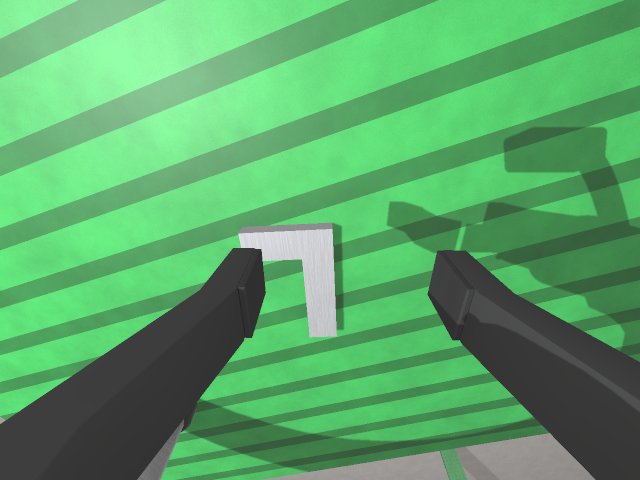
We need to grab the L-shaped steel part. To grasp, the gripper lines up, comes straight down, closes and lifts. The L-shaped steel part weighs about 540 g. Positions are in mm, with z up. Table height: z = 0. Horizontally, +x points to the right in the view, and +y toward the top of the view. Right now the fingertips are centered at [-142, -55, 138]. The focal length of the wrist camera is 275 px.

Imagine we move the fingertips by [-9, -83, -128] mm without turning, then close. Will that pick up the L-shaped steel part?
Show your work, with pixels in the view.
Open fingertips: [288, 271] and [356, 272]
Their height above the table: 10 mm
Way in: clear.
The fingers overlap it by 4 mm from their tips.
Width at the pads: 28 mm
Once gripped, the pads press on it head-on.
Weight: about 540 g
Center of mass: [306, 272], 12 mm horizontally from the middle of where it's gripped
The pads can hold that.
Answer: Yes

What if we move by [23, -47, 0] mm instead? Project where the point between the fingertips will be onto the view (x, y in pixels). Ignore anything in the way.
[392, 359]

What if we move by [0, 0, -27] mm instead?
[343, 241]

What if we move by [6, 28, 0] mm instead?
[369, 201]

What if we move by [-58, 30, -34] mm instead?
[214, 173]

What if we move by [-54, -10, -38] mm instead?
[237, 247]

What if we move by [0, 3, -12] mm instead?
[345, 248]

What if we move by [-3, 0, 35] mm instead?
[346, 344]

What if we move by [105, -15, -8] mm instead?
[589, 294]
